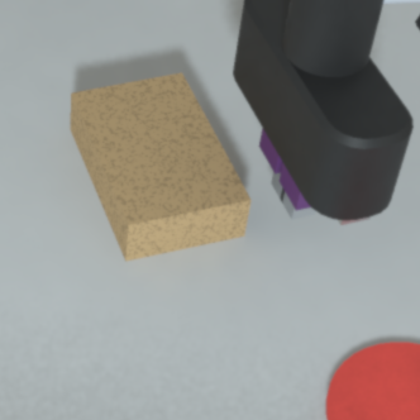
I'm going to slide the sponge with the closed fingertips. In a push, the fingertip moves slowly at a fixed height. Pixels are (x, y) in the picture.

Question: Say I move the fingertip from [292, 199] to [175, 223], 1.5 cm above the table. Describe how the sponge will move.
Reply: It slides, and turns clockwise by about 30° (seen from above).
